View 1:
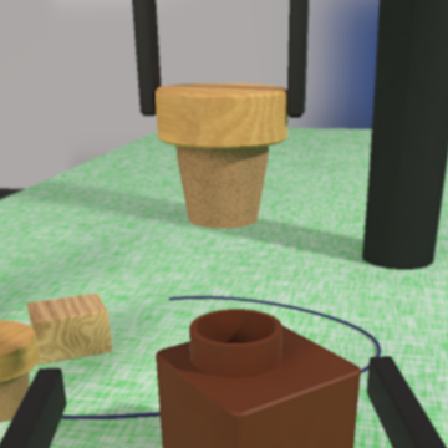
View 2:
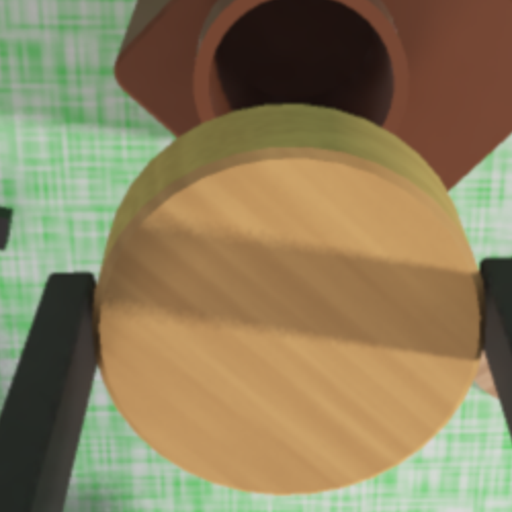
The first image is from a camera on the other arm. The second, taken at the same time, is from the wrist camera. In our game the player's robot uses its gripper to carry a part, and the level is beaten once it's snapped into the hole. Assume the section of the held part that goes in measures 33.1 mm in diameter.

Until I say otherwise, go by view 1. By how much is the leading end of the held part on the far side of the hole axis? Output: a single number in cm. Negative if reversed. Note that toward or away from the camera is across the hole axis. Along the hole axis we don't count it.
-0.1

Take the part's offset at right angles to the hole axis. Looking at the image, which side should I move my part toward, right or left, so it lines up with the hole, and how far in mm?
Right, 5 mm

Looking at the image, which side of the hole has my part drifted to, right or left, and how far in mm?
Left, 5 mm
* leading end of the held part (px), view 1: (223, 219)
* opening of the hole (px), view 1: (235, 326)
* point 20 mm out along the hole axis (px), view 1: (235, 280)
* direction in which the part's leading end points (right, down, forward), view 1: [0.00, 0.88, 0.47]
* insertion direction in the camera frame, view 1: [0.01, 0.88, 0.47]
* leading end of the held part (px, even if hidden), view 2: (281, 189)
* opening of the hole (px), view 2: (301, 86)
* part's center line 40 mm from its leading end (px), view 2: (289, 314)
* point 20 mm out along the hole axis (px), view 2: (305, 123)
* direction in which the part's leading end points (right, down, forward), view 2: [-0.06, -0.44, 0.89]
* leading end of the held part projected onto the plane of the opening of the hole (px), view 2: (278, 95)
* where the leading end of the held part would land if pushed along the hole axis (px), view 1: (224, 327)
